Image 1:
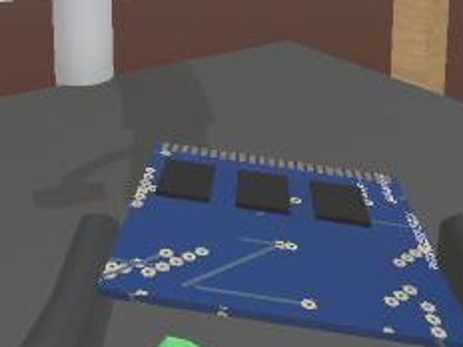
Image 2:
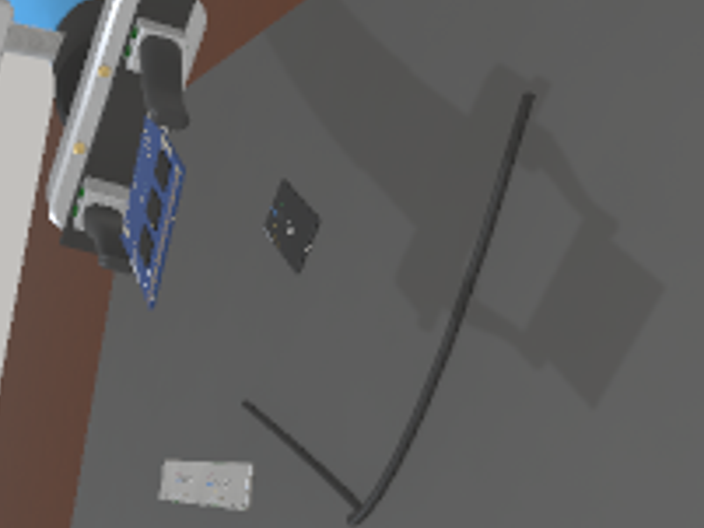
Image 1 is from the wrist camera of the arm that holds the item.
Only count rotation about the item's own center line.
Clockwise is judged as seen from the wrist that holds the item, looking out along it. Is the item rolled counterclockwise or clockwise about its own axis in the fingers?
clockwise

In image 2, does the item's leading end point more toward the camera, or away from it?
toward

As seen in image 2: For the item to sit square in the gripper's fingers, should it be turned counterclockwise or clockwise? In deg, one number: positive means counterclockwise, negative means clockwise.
-8.0

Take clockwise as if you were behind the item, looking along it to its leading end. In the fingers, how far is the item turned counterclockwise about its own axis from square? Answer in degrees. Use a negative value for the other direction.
-8.0

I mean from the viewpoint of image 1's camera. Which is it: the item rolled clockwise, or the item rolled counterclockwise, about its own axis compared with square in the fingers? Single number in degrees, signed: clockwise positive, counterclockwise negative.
8.0
